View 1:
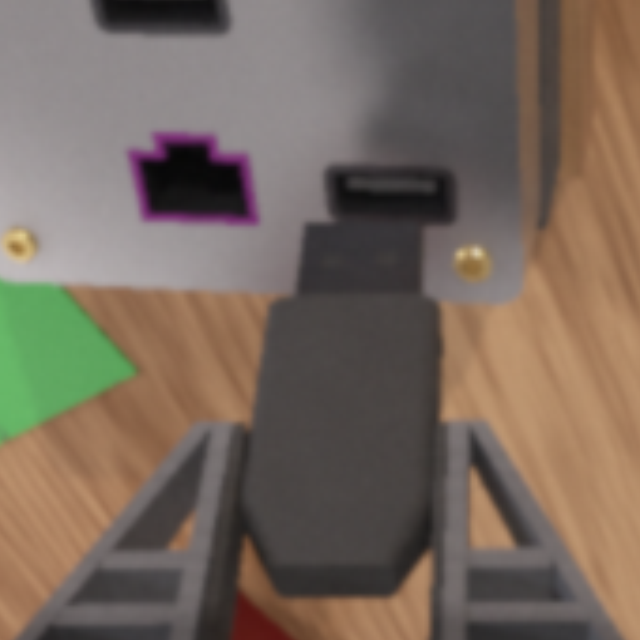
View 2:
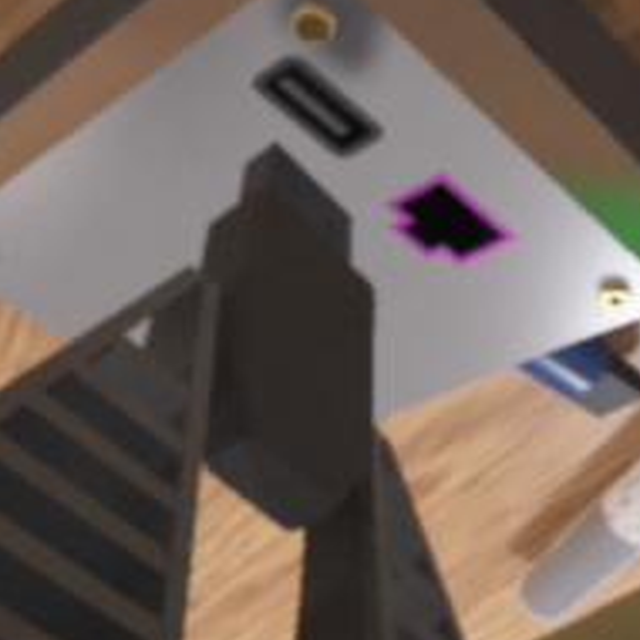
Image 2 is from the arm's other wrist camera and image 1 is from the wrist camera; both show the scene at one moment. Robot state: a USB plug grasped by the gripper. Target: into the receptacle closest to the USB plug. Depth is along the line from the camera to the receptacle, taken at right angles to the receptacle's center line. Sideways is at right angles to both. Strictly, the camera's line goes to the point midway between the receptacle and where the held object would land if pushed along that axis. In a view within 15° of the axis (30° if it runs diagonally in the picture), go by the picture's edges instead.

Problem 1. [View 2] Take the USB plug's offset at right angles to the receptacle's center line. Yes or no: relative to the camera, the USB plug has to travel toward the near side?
Yes
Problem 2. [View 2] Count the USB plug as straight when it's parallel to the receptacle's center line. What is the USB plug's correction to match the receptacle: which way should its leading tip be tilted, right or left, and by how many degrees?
Right, 2 degrees
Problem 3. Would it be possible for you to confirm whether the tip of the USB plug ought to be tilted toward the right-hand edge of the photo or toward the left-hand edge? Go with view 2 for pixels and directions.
It ought to be tilted toward the right-hand edge.
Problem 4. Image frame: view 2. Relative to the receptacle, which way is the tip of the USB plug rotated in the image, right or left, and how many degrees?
Left, 2 degrees
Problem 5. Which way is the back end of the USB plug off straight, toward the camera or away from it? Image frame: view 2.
Toward the camera, by 15°.
